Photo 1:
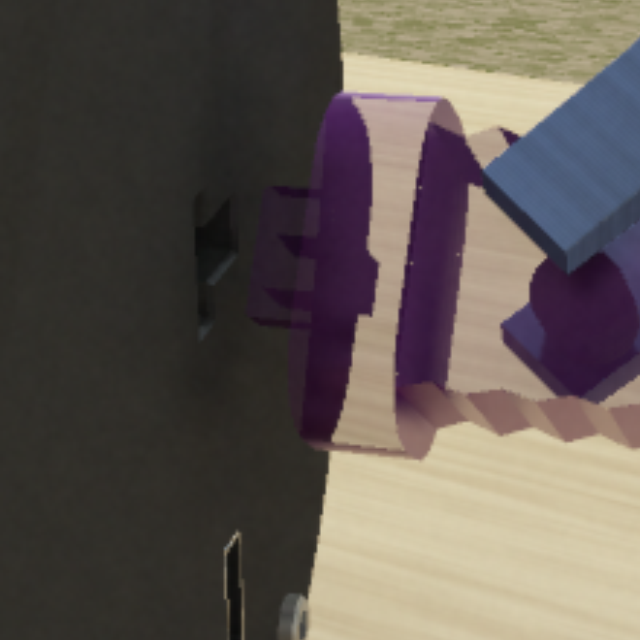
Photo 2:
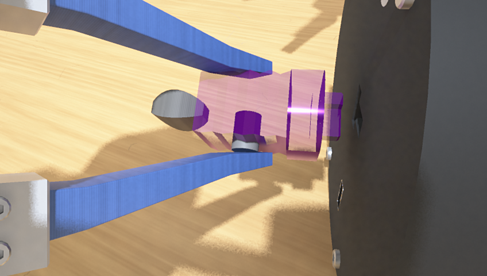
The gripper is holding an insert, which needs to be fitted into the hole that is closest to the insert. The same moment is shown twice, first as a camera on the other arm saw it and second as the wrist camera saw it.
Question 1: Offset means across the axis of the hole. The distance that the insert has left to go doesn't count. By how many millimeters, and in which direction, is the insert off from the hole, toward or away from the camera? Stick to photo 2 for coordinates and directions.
1 mm away from the camera
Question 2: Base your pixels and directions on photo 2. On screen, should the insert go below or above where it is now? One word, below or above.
above
